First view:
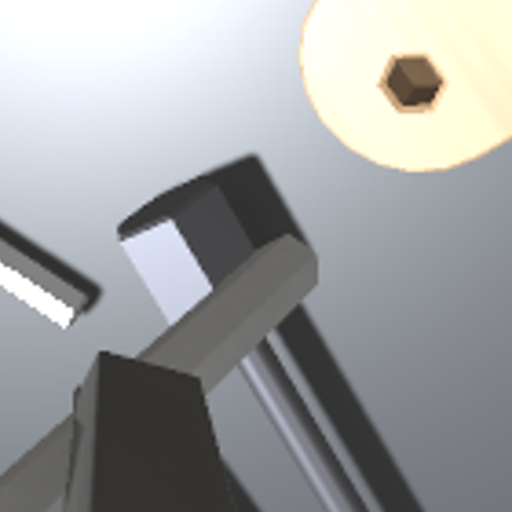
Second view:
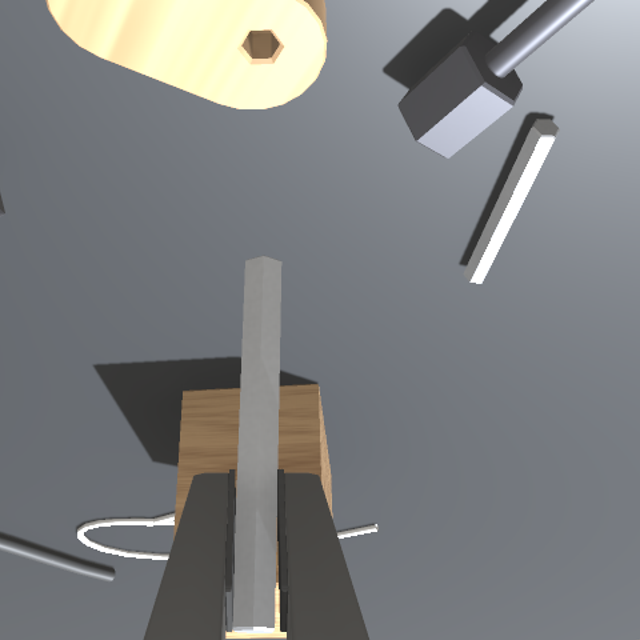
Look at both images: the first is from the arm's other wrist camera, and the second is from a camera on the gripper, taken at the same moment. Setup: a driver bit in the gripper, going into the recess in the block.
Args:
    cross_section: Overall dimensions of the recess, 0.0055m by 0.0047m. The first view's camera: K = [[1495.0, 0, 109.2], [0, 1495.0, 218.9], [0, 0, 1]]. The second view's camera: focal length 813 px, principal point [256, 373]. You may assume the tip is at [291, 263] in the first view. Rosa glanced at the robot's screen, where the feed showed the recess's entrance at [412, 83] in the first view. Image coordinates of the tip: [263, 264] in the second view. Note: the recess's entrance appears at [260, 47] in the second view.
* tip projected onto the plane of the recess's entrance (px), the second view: [265, 48]
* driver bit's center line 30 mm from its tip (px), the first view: [86, 456]
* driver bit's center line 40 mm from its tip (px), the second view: [253, 614]
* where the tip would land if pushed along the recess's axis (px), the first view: [407, 88]
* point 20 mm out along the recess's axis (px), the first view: [358, 165]

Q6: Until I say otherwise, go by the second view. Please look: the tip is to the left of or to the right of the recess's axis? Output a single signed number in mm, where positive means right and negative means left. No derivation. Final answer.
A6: 0.7

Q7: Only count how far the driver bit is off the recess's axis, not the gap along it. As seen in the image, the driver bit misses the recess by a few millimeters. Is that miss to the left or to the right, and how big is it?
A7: To the right, 0.7 mm
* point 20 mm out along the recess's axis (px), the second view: [259, 153]
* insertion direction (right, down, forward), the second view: [0.01, -0.87, 0.48]

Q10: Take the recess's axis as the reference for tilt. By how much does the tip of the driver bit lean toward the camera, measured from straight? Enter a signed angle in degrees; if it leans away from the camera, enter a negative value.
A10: 7°

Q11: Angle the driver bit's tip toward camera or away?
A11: away
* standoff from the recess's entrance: 37.5 mm
